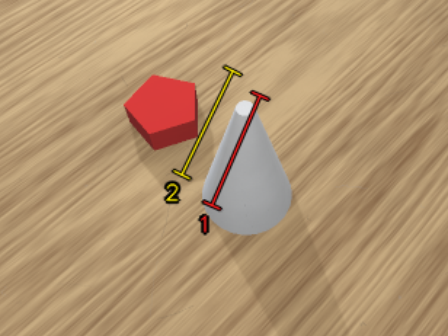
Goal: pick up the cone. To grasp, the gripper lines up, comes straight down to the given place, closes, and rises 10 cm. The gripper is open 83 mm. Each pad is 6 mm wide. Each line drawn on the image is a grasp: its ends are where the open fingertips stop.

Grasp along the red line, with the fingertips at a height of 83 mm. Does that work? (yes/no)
yes
